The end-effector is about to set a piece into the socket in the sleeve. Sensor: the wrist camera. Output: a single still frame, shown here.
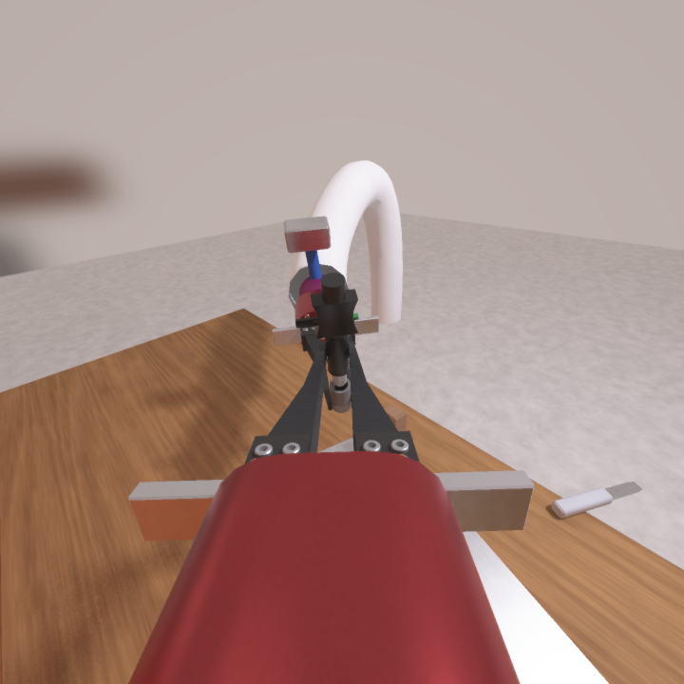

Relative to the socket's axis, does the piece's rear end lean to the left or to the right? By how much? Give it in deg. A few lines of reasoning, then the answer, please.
Tip at (339, 381)
50 mm back along its center line: (335, 324)
If it were straight, that would be at (335, 324)
The difference has a component of 0.0 px to the left
At about 1.91 px/mm, that's 0.0 / 1.91 = 0.0 mm
Its rear end leans asin(0.0 / 50) = 0° that way
=> 0 degrees
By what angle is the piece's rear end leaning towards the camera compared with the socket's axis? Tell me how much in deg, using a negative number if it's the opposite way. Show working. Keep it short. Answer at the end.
If it were straight, the piece would be seen about 37° from end-on
It's seen about 37° from end-on
Its rear end leans 37 - 37 = 0°
=> 0
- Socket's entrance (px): (340, 384)
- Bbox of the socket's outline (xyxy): [331, 378, 348, 391]
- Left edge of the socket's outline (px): (331, 385)
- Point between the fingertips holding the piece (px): (337, 347)
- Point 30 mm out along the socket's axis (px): (337, 353)
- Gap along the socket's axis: 3.0 mm
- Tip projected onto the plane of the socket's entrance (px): (339, 384)
